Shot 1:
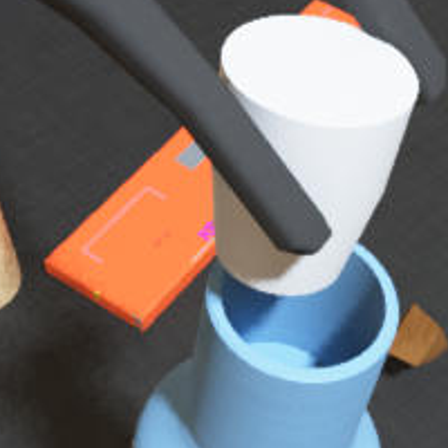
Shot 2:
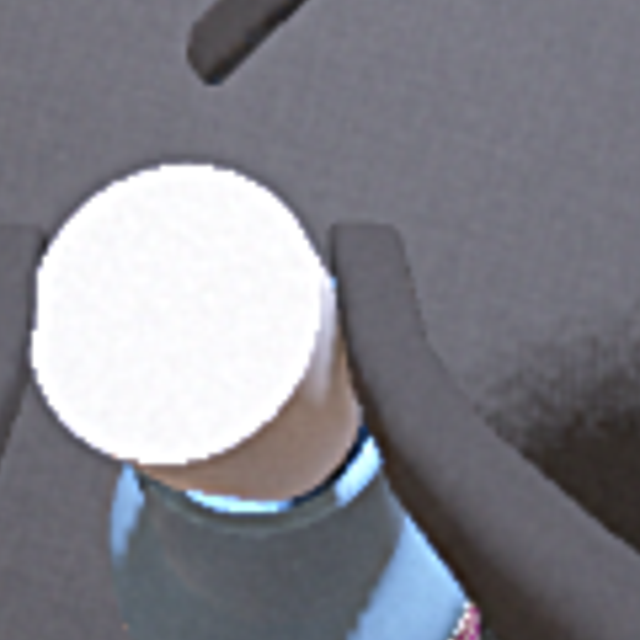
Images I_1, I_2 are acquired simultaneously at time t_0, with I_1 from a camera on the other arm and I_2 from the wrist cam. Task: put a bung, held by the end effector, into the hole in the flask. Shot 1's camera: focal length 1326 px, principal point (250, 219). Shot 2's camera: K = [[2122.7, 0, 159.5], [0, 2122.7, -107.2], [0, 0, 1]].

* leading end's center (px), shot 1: (279, 250)
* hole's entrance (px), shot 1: (303, 297)
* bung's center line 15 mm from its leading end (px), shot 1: (305, 133)
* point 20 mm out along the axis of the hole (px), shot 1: (338, 176)
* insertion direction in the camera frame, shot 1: [-0.14, 0.62, 0.77]
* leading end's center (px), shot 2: (267, 404)
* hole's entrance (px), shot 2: (255, 391)
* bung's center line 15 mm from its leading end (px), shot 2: (206, 344)
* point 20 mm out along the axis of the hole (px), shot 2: (228, 280)
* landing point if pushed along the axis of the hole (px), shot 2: (274, 437)
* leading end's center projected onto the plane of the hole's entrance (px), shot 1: (269, 288)
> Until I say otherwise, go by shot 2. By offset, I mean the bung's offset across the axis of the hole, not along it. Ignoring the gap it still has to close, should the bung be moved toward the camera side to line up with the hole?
No
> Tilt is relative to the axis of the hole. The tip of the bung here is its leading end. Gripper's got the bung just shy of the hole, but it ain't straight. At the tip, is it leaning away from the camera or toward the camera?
Away
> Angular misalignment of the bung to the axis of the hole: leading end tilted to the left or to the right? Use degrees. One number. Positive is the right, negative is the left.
11
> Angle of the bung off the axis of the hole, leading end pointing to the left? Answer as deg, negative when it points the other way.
-11
